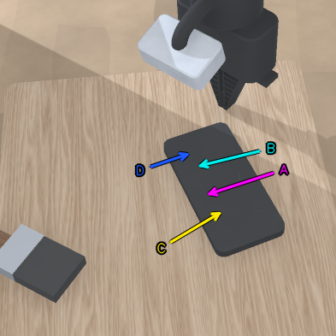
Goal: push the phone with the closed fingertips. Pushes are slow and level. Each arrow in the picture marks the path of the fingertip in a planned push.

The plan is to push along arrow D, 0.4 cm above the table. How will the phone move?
It slides, and turns clockwise by about 15° (seen from above).
